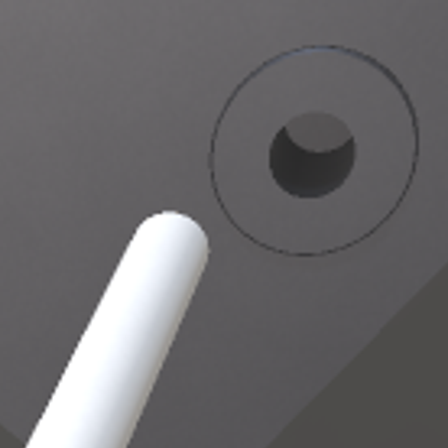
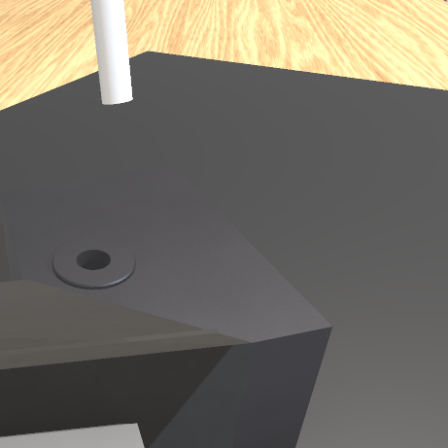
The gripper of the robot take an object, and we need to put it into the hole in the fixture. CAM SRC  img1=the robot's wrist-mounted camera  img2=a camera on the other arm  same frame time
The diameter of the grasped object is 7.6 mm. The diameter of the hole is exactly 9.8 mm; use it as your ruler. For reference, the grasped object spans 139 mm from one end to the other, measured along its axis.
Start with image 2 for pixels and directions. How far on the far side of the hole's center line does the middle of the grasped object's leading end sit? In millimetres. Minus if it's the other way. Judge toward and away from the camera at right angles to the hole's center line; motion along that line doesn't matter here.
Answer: 9.0
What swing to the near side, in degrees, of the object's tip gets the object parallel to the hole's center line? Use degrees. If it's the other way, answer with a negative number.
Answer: -10
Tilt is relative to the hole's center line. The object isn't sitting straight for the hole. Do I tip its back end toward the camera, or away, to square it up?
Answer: Toward
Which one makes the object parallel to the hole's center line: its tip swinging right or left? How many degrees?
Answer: Left, 6 degrees
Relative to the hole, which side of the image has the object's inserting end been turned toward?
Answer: Right
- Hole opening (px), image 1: (311, 155)
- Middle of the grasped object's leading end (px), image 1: (170, 249)
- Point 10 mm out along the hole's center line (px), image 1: (306, 175)
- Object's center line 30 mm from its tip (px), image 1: (97, 403)
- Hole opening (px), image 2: (93, 259)
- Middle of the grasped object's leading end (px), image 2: (117, 101)
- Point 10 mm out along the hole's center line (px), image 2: (92, 229)
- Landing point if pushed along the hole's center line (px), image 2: (116, 241)
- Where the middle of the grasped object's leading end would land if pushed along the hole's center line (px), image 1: (214, 152)
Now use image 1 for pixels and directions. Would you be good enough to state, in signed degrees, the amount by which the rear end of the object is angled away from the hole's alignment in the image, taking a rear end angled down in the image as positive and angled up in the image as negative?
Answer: +11°
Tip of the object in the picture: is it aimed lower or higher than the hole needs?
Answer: higher
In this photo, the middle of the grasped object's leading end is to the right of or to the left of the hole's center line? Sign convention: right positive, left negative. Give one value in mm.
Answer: -11.2
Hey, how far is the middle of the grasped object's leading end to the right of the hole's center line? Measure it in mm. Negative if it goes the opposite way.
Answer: -11.2
